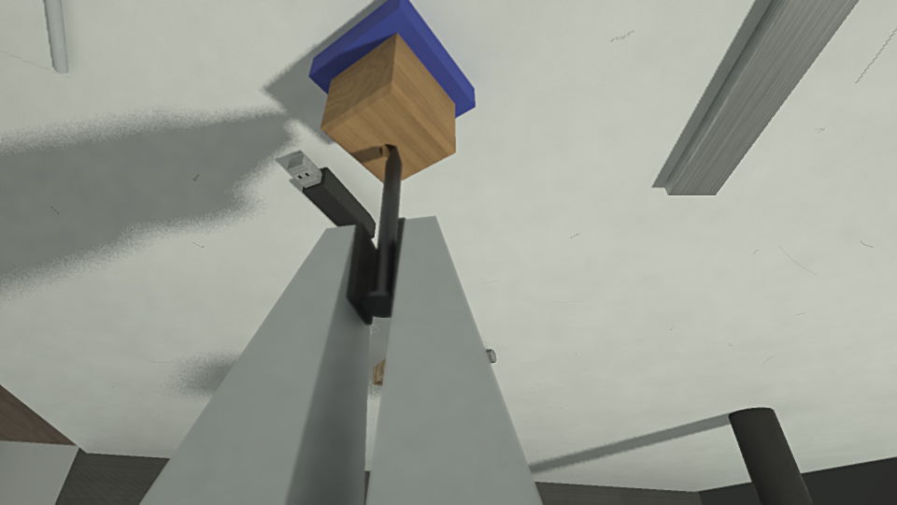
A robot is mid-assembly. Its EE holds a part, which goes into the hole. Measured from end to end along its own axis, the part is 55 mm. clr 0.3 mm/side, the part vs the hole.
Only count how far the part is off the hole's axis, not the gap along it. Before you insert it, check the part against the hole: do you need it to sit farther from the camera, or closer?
Farther

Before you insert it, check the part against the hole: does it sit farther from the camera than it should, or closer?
Closer

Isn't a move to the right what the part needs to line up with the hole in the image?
No

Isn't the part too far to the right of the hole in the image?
Yes

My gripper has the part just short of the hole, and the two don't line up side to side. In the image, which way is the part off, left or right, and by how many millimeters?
Right, 2 mm
